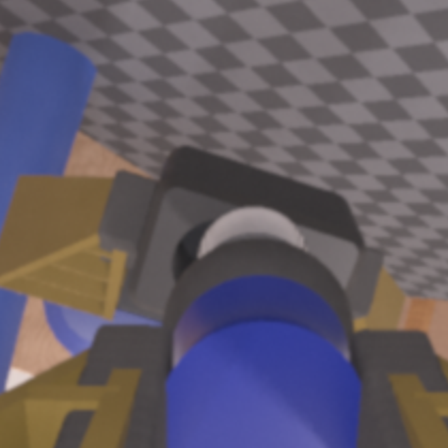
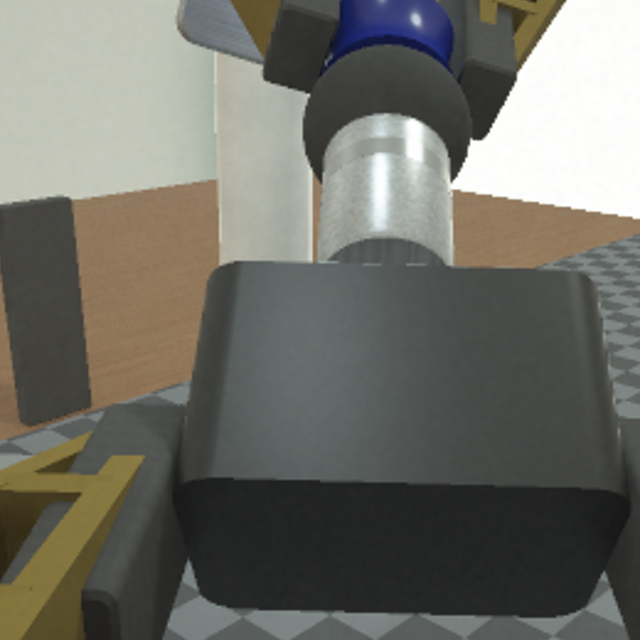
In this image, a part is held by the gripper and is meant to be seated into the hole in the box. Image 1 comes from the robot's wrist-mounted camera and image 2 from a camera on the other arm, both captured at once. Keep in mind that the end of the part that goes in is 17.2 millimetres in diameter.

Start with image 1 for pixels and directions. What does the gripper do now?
Move the part 5.2 mm to the left and 6.5 mm away from the viewer. Then guide it straight in.
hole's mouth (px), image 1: (221, 267)
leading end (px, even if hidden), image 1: (253, 259)
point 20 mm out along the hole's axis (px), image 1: (219, 311)
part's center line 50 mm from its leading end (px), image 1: (262, 406)
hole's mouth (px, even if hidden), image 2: (357, 335)
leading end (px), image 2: (385, 286)
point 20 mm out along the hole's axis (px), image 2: (362, 206)
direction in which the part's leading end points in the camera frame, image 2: [-0.02, 0.79, -0.62]
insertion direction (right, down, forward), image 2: [-0.02, 0.81, -0.59]
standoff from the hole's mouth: 14.3 mm
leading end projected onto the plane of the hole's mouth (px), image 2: (383, 379)
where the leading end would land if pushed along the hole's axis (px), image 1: (251, 232)
